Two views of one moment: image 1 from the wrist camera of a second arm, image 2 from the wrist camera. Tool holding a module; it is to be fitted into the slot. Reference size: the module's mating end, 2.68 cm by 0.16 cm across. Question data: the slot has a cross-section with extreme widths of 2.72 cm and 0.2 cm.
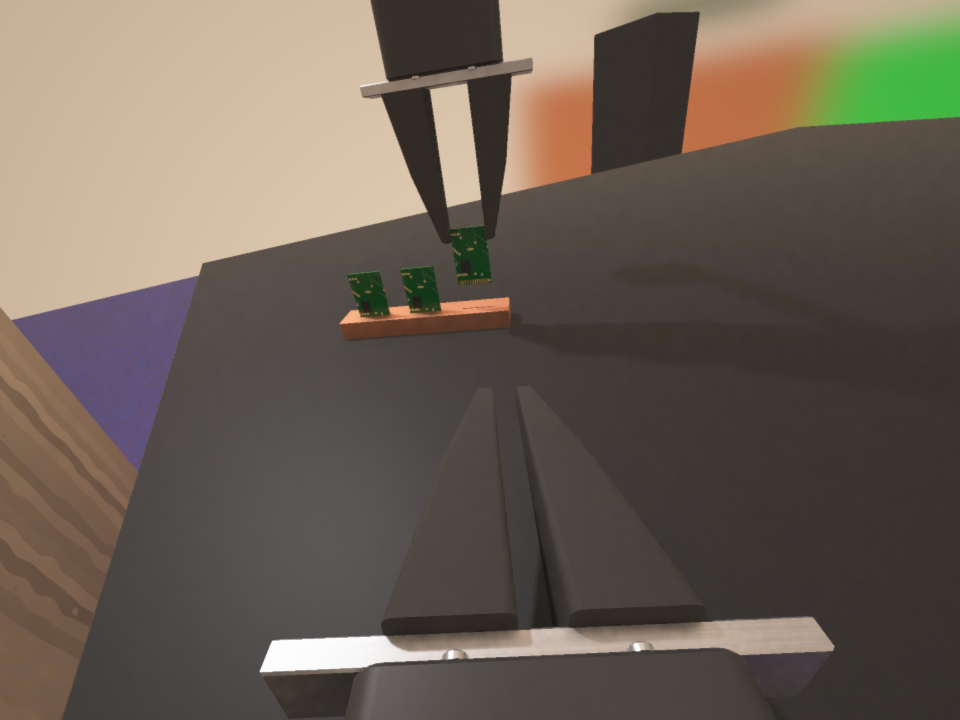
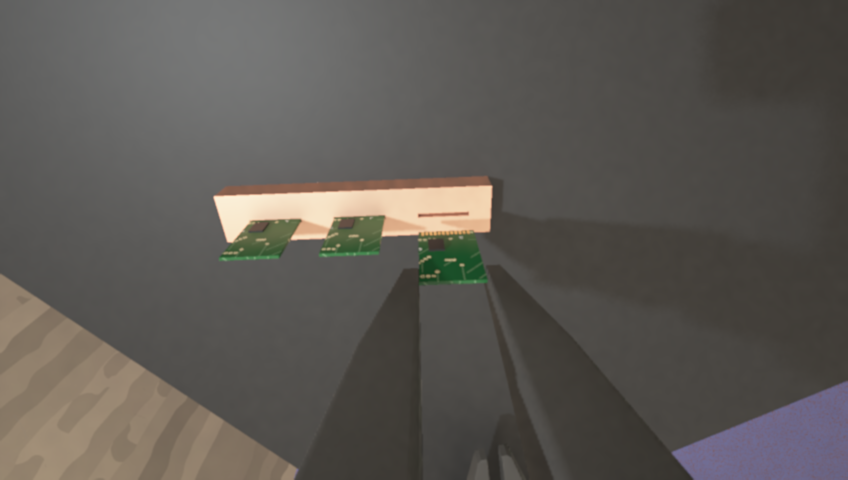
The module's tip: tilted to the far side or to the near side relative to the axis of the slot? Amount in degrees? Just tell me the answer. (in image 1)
Near side, 1°
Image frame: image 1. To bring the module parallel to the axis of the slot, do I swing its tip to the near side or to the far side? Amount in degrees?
Far side, 1°
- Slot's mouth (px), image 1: [478, 307]
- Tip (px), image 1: [475, 283]
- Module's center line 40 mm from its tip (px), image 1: [468, 232]
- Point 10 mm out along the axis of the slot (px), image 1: [476, 295]
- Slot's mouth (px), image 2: [443, 214]
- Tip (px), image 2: [446, 232]
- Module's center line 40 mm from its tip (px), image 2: [452, 276]
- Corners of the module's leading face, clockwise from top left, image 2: [418, 231], [473, 229], [473, 232], [418, 234]
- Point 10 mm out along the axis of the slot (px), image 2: [444, 222]
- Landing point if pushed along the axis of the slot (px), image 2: [443, 214]
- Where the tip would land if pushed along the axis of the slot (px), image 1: [478, 307]
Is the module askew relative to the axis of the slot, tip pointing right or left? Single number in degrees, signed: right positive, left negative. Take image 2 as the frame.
0
